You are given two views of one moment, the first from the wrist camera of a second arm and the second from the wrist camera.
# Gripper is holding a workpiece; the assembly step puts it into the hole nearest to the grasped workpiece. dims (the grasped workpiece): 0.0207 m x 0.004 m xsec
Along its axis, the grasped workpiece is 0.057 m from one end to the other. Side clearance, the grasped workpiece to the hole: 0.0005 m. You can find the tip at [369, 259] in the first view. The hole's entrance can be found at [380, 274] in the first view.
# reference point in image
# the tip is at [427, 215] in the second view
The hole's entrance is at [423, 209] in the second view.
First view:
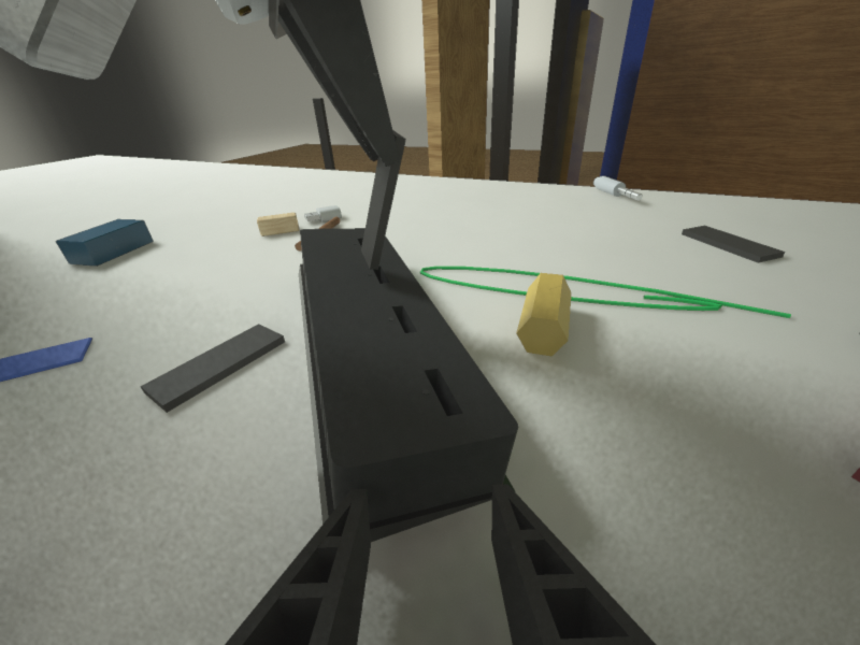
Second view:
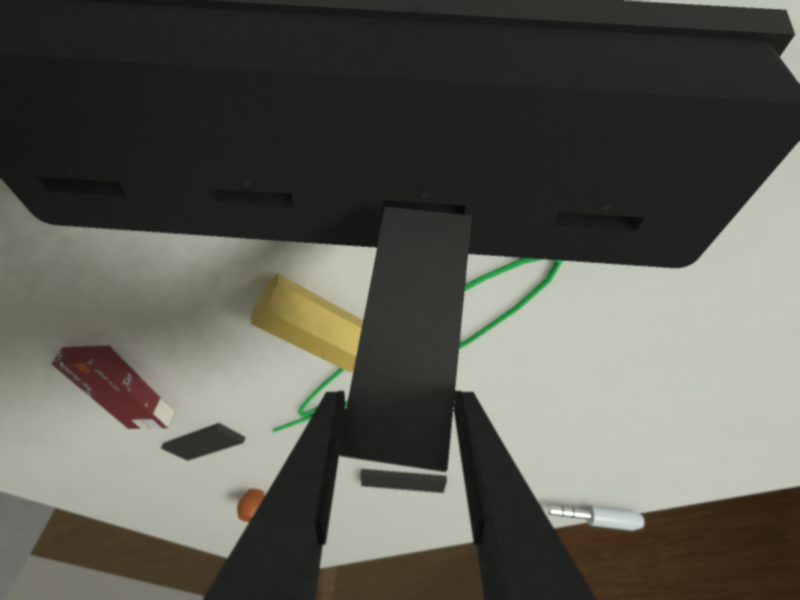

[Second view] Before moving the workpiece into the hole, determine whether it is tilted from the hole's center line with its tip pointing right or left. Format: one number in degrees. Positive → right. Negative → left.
4
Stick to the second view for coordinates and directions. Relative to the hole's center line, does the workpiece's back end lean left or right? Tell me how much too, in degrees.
Left, 4°
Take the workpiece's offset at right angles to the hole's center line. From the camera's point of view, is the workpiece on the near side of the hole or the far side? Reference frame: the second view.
The near side.
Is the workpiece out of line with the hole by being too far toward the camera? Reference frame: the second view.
Yes
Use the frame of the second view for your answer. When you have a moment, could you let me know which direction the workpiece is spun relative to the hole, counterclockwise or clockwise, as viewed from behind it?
Counterclockwise
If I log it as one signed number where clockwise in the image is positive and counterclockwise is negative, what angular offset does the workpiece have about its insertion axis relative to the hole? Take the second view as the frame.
-2°
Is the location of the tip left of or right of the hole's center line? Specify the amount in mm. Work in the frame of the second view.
Right, 1.2 mm
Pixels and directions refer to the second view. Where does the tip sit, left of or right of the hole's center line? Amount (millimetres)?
Right, 1.2 mm
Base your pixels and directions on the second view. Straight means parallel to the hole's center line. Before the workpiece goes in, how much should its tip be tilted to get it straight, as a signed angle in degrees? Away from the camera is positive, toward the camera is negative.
+9°
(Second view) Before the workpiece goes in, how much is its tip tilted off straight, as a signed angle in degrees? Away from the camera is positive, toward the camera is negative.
-9°
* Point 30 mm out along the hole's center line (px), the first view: [381, 213]
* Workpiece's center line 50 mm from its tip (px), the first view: [390, 151]
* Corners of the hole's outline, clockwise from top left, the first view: [371, 266], [380, 265], [390, 283], [379, 283]
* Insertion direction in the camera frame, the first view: [-0.08, 0.86, 0.51]
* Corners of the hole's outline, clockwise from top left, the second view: [381, 199], [466, 205], [464, 219], [382, 213]
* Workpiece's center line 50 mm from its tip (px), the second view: [397, 424]
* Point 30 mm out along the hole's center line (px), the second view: [417, 305]
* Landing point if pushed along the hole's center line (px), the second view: [429, 194]
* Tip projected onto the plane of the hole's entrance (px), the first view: [369, 274]
